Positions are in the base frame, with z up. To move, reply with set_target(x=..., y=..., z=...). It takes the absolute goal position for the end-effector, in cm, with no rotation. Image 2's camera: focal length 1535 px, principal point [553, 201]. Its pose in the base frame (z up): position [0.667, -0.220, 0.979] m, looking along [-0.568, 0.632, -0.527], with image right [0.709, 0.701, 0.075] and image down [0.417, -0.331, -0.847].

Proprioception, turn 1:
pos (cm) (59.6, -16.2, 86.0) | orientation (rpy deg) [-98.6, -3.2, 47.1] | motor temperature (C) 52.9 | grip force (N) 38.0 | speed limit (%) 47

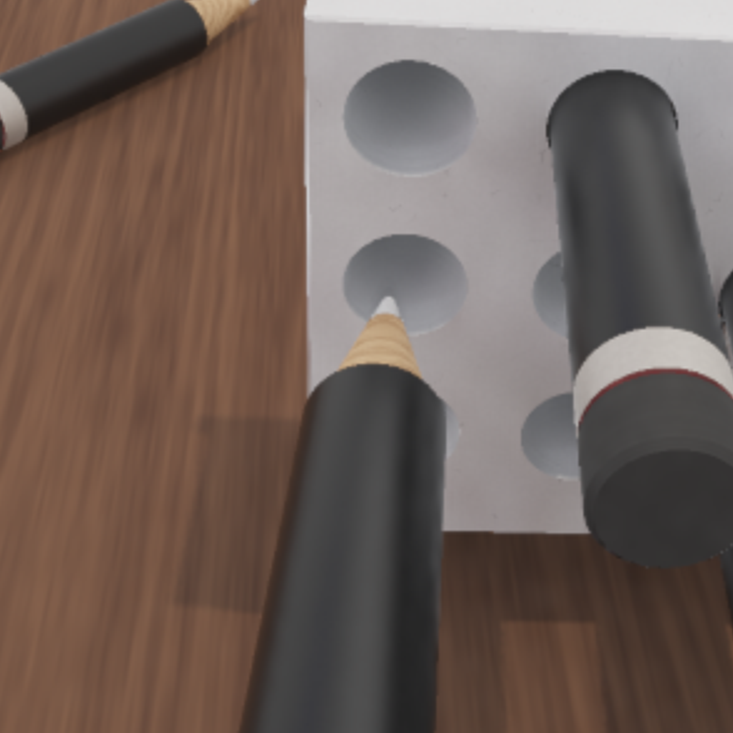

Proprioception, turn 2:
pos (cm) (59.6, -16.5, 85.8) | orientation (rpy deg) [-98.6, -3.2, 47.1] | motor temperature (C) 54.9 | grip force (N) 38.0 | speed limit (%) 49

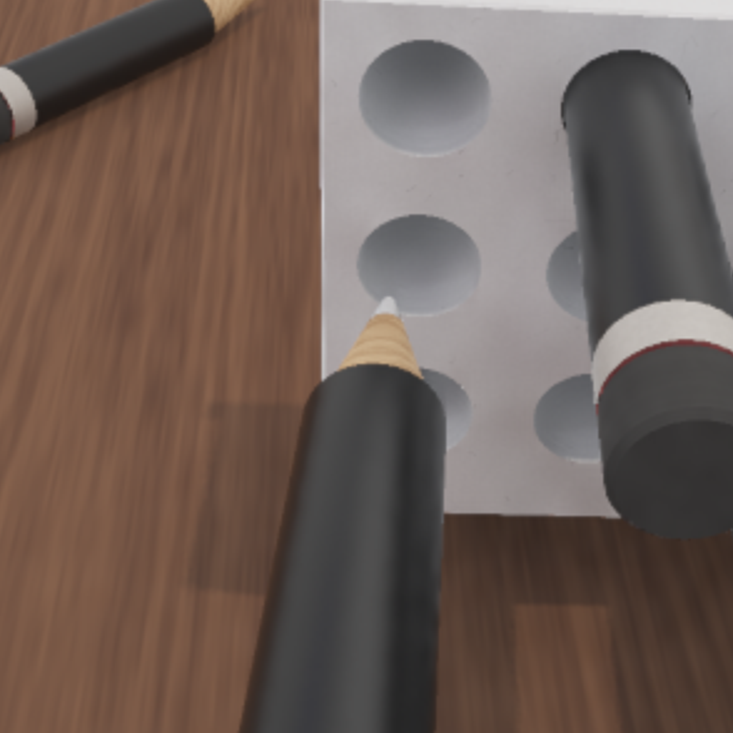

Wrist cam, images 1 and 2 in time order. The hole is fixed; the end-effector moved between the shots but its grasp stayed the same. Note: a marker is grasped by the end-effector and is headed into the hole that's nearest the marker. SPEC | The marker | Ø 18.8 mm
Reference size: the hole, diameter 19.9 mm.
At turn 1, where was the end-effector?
(59.6, -16.2, 86.0)

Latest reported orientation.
[-98.6, -3.2, 47.1]

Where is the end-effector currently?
(59.6, -16.5, 85.8)
